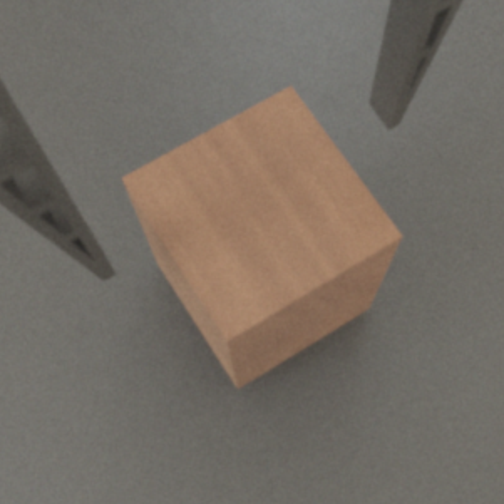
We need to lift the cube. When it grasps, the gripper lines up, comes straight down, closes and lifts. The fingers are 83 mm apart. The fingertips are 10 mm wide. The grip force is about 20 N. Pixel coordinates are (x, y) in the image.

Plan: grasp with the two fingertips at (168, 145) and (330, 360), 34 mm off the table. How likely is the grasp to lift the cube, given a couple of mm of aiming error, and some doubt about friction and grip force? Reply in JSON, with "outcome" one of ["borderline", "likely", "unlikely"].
{"outcome": "likely"}
